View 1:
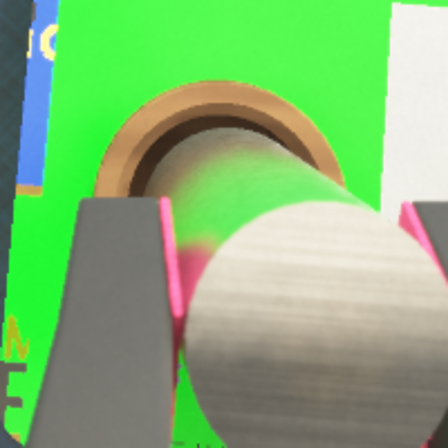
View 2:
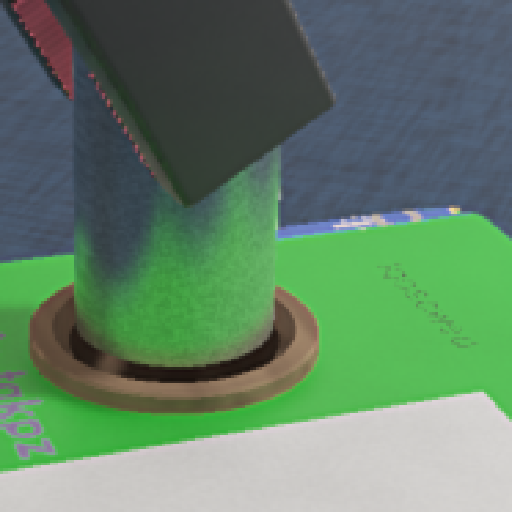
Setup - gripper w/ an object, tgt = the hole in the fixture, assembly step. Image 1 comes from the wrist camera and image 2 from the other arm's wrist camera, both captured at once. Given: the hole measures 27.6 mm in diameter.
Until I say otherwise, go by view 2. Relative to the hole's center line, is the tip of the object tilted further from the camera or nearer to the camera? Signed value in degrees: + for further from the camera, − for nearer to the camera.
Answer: 0.1

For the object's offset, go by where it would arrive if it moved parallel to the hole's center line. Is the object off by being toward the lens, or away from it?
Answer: Toward the lens, 1 mm.

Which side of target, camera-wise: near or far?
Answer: Near.
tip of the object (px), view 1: (228, 216)
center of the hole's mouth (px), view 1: (221, 211)
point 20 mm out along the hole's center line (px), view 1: (246, 247)
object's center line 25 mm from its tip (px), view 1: (263, 263)
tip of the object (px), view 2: (174, 319)
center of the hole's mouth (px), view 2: (174, 325)
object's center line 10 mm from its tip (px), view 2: (175, 249)
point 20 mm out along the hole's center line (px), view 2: (176, 183)
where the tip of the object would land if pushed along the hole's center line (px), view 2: (174, 328)
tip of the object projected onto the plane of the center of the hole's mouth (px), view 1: (227, 214)
